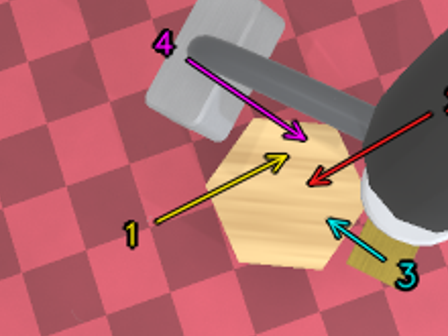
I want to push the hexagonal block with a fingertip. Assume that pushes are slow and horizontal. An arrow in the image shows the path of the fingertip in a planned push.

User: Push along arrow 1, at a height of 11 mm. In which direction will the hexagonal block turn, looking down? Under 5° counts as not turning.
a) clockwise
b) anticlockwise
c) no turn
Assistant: a
